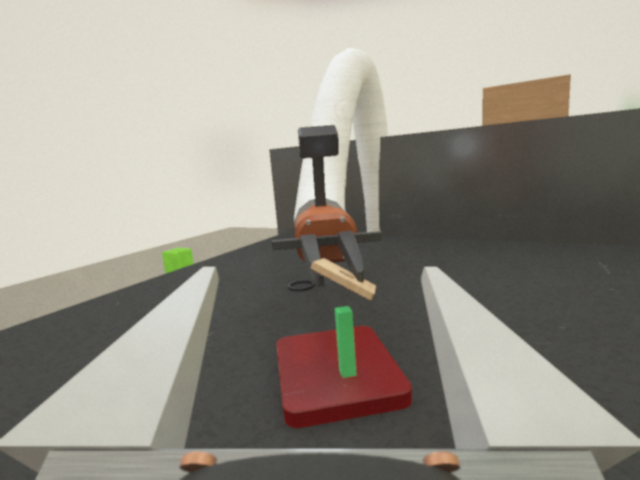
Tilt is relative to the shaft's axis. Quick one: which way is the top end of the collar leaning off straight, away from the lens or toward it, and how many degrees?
Away from the lens, 8°

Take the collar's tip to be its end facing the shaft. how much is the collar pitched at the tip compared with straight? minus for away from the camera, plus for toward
+8°

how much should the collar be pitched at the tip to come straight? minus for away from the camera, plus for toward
-8°

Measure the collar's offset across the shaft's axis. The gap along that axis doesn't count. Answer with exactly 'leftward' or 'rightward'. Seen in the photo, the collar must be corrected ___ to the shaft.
leftward

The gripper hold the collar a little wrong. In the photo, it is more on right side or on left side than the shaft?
Right side

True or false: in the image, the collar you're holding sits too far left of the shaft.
False

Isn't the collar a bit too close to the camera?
Yes

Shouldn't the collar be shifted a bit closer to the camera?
No

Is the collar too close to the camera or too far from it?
Too close

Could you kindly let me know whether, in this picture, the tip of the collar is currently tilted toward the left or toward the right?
The tip is tilted toward the left.
